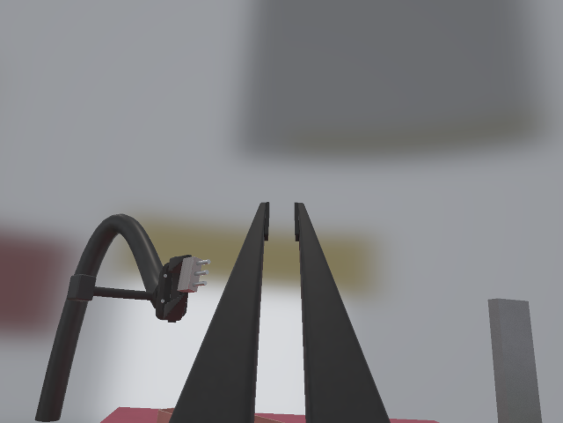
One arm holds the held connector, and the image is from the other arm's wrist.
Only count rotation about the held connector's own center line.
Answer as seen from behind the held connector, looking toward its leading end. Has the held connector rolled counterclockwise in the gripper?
Yes

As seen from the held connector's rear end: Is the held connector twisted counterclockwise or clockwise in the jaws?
Counterclockwise

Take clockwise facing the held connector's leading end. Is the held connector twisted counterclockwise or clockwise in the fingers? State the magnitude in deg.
7 deg clockwise
